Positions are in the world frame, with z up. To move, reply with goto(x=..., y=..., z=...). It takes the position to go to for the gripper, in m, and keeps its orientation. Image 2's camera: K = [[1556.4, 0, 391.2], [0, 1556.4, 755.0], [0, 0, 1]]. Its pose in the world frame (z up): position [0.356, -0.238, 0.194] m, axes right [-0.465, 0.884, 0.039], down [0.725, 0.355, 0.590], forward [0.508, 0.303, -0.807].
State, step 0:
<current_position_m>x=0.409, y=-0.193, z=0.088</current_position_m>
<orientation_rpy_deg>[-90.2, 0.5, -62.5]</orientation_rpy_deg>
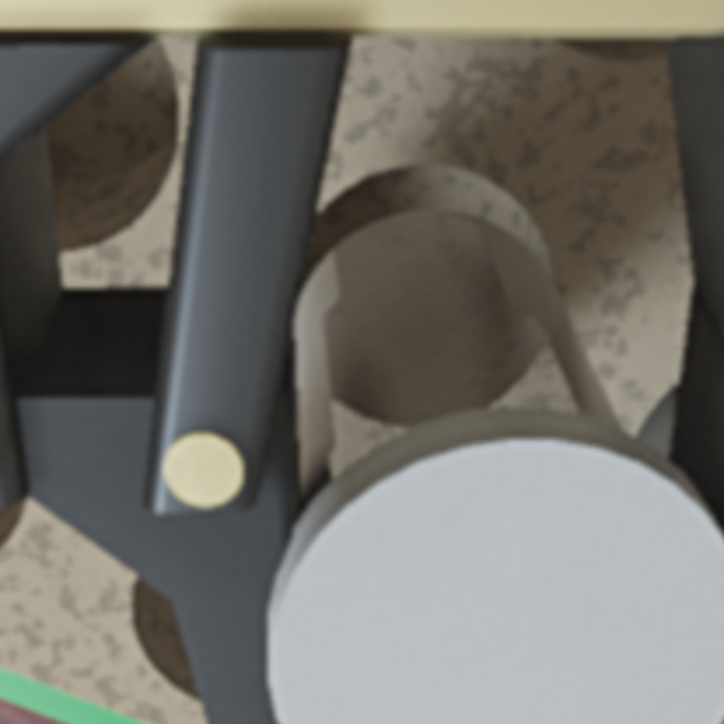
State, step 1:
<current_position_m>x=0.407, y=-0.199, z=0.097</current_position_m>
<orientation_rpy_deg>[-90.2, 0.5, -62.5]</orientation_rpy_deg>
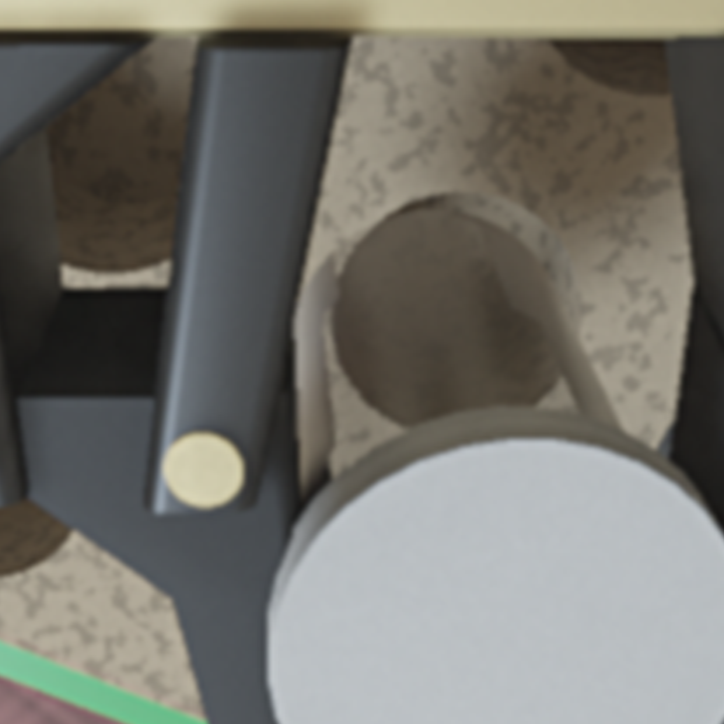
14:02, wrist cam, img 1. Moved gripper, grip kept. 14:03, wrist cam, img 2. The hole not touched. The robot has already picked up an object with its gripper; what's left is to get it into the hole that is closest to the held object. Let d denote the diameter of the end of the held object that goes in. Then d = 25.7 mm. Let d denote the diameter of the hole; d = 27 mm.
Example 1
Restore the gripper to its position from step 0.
goto(x=0.409, y=-0.193, z=0.088)

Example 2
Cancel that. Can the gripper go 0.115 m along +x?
goto(x=0.522, y=-0.199, z=0.097)

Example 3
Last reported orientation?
[-90.2, 0.5, -62.5]
